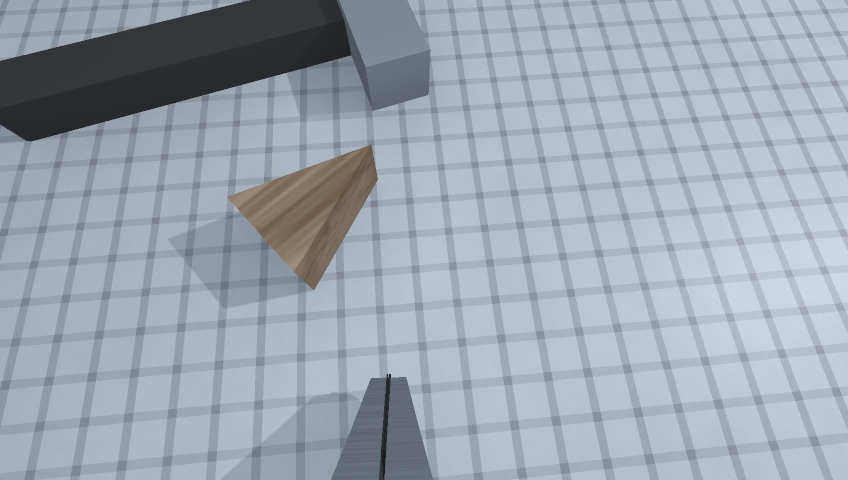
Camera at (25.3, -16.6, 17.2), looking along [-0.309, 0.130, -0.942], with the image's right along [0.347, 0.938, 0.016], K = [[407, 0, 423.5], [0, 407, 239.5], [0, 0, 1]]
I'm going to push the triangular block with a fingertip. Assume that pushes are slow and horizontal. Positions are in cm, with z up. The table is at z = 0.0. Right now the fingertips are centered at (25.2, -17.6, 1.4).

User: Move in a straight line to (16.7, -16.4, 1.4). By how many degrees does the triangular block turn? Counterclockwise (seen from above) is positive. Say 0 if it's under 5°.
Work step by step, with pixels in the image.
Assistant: The push goes from (389, 392) to (352, 185).
In the image, it goes mostly up.
The center of mass is at (308, 217).
The push's line passes right of the center of mass.
Pushing up, right of the center of mass, turns it counterclockwise.
Answer: 20

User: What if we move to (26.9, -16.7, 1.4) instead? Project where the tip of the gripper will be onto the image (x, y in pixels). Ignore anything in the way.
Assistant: (428, 431)

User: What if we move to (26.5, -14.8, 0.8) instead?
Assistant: (473, 399)

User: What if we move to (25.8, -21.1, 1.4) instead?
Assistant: (300, 445)

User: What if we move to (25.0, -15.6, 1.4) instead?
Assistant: (438, 366)

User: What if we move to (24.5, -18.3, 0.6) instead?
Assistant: (366, 380)

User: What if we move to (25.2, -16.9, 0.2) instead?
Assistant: (407, 385)
